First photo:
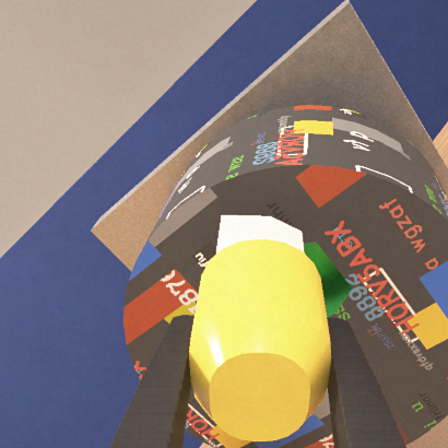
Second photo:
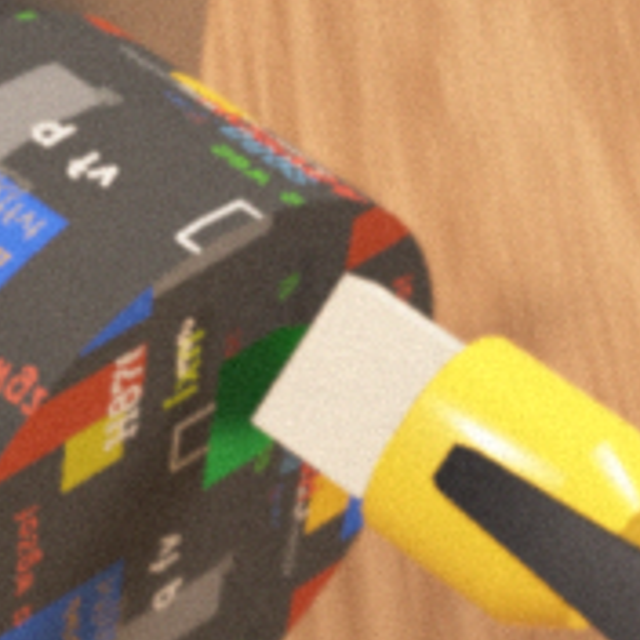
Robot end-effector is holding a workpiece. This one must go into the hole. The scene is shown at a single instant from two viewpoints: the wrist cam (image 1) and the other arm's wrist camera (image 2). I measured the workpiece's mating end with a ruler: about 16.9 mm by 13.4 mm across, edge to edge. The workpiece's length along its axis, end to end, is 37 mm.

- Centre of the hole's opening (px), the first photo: (304, 284)
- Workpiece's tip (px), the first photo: (261, 261)
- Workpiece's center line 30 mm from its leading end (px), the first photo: (259, 367)
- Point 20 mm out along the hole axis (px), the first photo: (302, 344)
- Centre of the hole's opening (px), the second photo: (259, 397)
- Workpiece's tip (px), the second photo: (324, 355)
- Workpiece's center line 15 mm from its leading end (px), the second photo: (442, 438)
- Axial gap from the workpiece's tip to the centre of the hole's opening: 8 mm
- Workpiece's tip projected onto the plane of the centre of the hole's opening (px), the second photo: (266, 314)
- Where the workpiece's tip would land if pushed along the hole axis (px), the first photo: (264, 241)
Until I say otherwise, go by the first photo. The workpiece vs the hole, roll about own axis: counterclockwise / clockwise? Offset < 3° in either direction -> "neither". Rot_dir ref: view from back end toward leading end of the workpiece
Clockwise
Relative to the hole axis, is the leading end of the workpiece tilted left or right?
Left
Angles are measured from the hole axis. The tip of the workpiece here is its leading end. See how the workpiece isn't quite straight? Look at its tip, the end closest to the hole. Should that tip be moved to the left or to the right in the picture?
Right
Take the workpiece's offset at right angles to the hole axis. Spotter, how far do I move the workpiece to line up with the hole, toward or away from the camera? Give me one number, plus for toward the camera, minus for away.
-8 mm
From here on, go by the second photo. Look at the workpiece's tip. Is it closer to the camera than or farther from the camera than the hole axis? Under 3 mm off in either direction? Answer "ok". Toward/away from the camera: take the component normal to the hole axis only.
Closer
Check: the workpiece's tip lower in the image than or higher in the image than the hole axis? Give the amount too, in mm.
Higher, 7 mm
